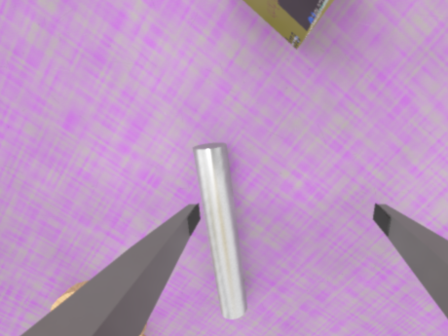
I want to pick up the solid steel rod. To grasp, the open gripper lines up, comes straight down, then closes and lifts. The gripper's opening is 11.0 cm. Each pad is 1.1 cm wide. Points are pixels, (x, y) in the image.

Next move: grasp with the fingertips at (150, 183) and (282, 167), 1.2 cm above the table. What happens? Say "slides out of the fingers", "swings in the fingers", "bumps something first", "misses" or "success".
swings in the fingers
